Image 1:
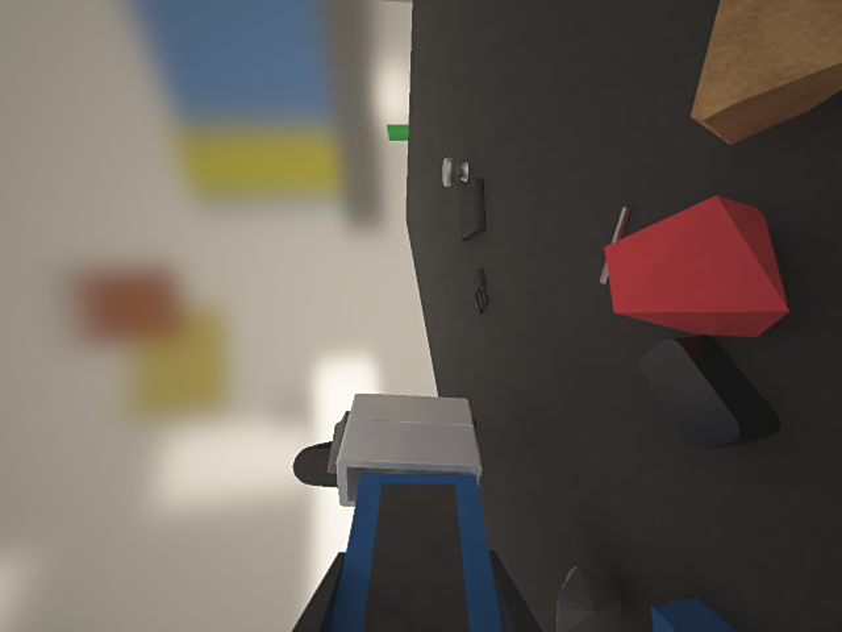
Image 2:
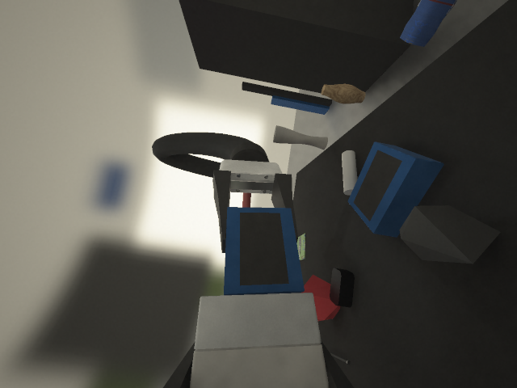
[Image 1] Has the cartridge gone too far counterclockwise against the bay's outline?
Yes
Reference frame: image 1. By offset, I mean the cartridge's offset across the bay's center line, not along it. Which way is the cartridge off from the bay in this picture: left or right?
right
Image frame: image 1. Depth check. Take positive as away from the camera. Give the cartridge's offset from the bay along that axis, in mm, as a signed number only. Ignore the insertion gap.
-2.3
